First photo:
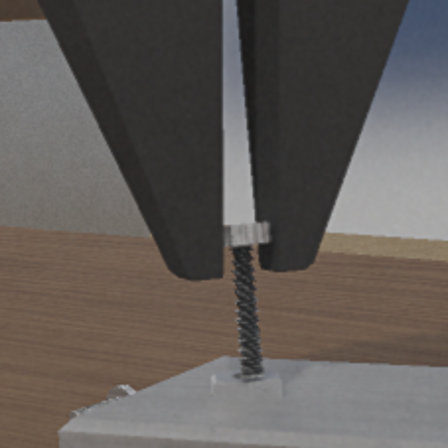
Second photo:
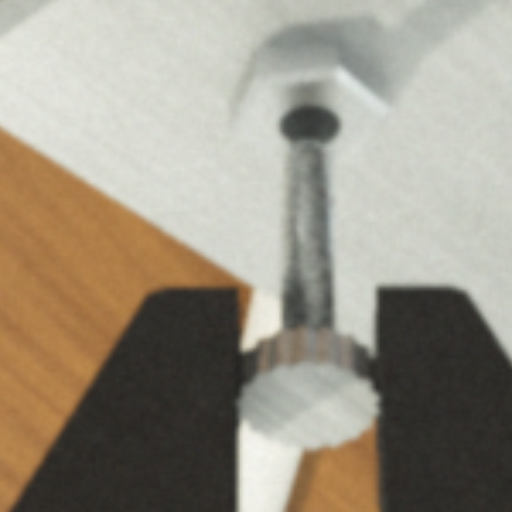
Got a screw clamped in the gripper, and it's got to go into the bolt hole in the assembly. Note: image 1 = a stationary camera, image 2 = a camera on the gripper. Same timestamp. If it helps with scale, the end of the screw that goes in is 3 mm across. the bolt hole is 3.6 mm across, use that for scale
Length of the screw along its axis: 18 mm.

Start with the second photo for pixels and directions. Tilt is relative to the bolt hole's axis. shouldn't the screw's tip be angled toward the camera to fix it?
yes
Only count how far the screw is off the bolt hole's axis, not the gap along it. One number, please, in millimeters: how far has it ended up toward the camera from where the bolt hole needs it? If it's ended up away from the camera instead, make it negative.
-2.4 mm
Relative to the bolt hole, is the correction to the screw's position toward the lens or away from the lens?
Toward the lens
